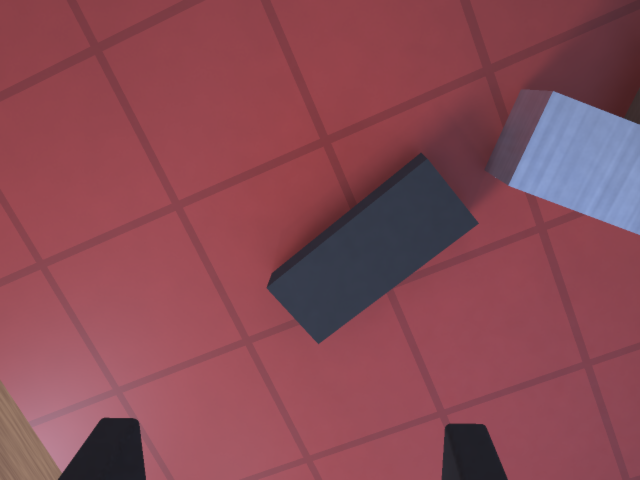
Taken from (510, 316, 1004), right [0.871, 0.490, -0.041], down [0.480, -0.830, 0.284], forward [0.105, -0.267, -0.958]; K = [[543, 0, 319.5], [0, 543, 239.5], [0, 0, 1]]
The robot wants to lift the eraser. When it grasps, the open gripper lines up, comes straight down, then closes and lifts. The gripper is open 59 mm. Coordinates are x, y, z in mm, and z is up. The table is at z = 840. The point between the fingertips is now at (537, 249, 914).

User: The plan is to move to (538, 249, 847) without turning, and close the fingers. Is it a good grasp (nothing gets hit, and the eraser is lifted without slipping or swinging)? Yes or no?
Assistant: No

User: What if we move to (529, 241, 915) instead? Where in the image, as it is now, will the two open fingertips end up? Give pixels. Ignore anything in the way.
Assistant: (88, 470) and (384, 476)

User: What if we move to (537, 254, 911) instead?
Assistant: (159, 426) and (454, 431)

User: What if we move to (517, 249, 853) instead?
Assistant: (155, 292) and (350, 293)

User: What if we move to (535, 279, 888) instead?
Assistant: (228, 282) and (487, 283)

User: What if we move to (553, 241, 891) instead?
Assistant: (221, 441) and (462, 446)

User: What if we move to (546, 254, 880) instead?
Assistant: (229, 368) and (459, 371)
